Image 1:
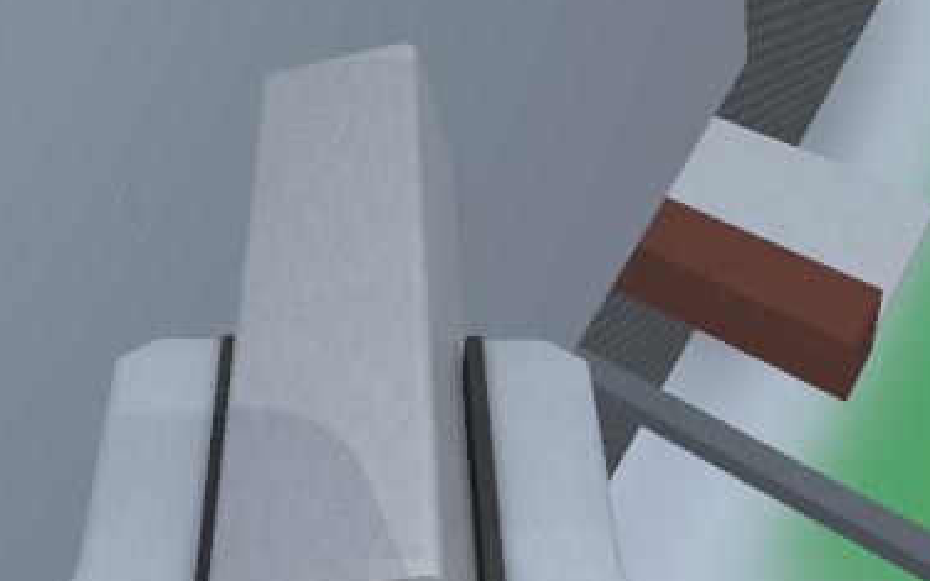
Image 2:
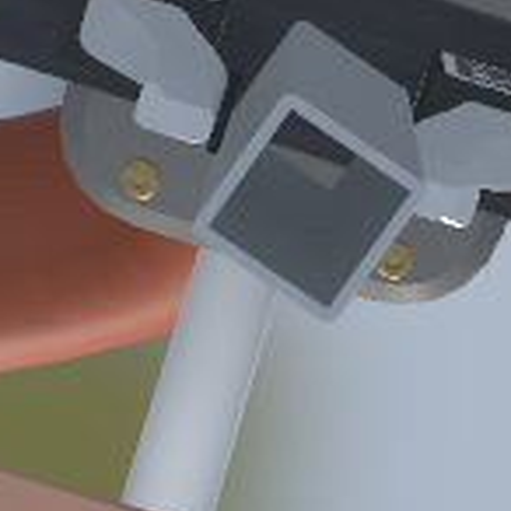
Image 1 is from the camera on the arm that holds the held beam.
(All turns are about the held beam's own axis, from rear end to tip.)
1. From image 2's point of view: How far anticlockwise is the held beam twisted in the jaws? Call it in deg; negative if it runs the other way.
-17

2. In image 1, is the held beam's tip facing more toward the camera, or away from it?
Away

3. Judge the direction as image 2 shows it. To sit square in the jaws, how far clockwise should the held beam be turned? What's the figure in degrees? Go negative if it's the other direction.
-17
